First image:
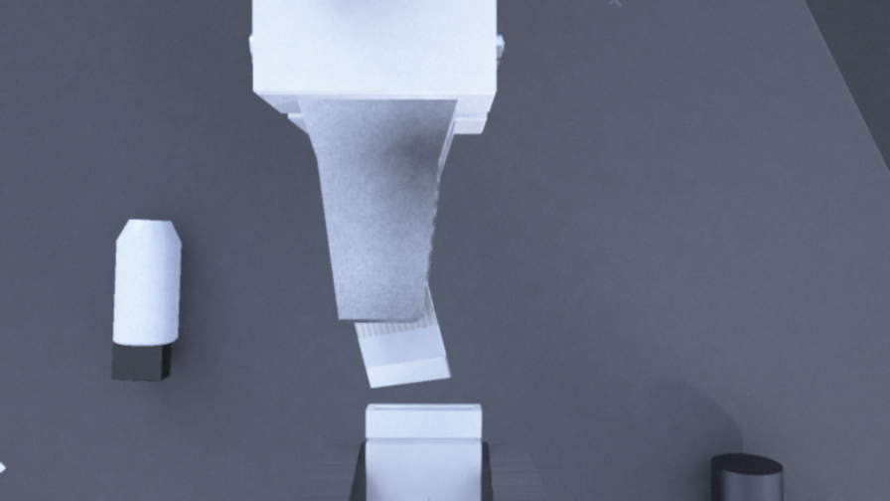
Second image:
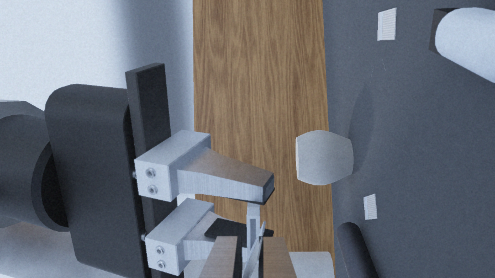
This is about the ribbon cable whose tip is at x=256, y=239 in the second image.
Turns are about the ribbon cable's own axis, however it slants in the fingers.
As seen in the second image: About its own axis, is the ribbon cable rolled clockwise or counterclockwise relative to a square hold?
Clockwise

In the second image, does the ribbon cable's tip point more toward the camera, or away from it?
Away

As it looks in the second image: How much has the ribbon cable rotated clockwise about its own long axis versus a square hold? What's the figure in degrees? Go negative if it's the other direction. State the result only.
+23.0
